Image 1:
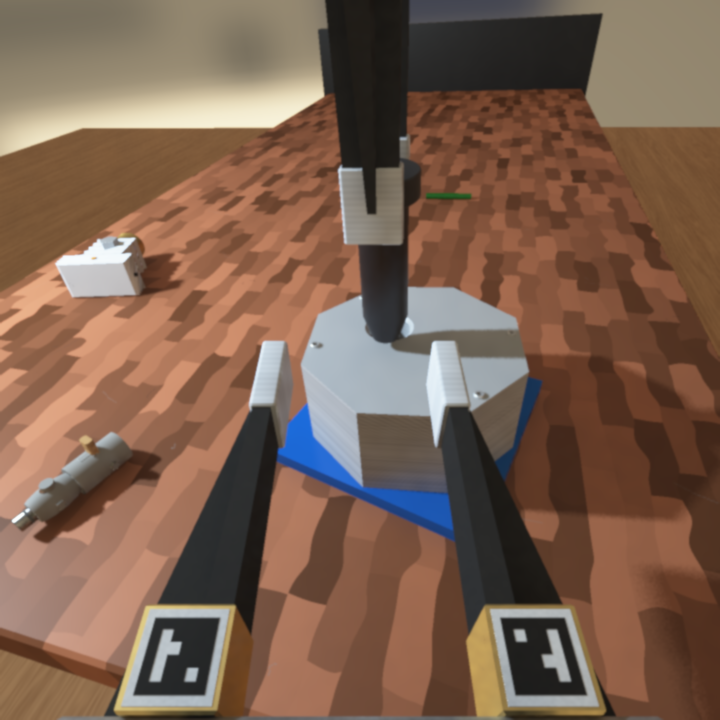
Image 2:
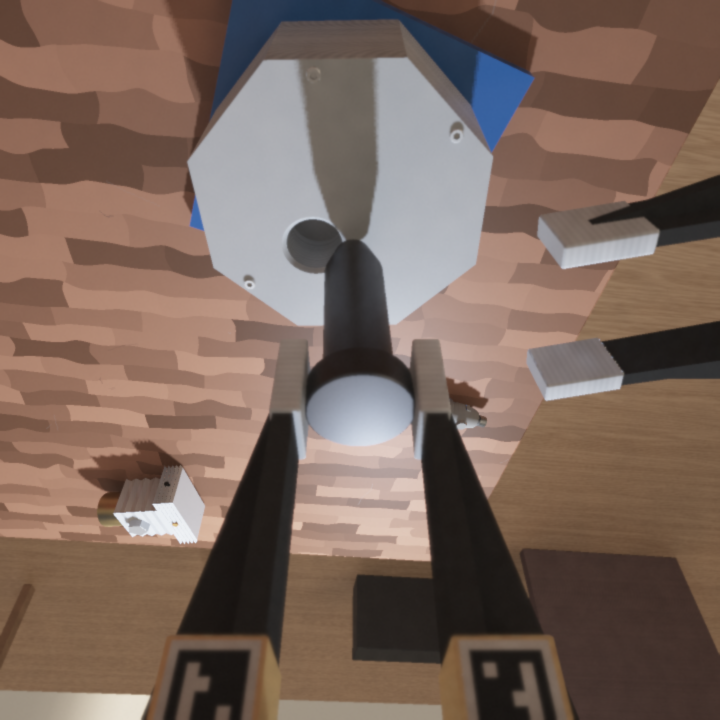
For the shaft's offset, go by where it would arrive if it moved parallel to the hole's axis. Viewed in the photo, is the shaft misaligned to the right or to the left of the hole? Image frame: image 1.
Left
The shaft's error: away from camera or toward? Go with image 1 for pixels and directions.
Toward the camera.
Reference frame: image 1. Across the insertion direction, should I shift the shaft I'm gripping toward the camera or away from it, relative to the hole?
I should shift it away from the camera.
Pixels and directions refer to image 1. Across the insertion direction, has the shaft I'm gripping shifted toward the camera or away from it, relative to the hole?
It has shifted toward the camera.
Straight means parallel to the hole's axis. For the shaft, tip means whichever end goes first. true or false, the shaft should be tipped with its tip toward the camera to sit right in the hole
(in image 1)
true
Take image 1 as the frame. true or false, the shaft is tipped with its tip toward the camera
false
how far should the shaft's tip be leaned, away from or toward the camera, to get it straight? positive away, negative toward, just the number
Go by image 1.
-2°
